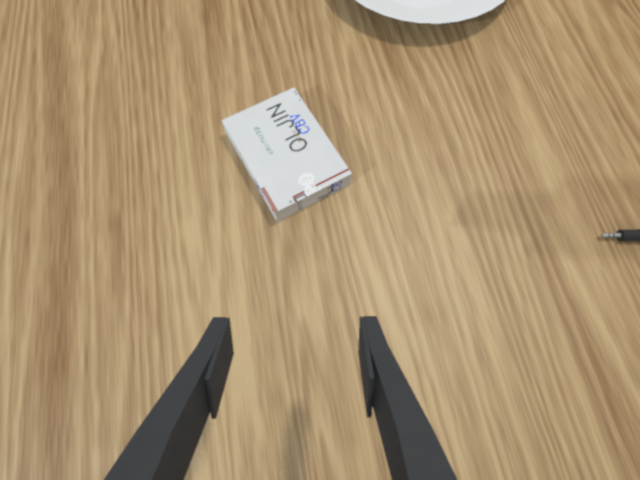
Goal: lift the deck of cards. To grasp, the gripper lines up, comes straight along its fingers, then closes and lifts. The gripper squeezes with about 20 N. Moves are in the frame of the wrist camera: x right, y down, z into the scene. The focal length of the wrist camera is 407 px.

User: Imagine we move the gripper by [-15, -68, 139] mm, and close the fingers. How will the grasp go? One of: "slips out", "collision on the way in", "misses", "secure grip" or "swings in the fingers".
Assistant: slips out
